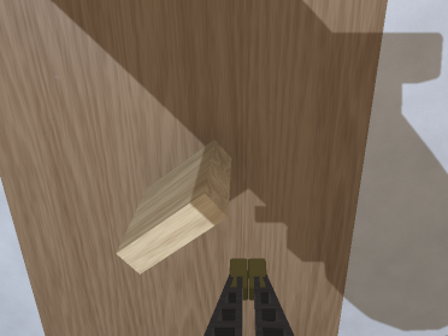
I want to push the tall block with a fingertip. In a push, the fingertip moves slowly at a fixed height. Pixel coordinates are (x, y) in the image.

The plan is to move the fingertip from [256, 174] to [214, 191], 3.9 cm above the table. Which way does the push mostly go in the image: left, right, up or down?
left

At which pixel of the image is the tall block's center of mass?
[180, 200]

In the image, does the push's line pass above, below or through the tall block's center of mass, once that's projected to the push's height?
Through it

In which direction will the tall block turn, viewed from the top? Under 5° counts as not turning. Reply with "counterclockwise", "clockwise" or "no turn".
no turn
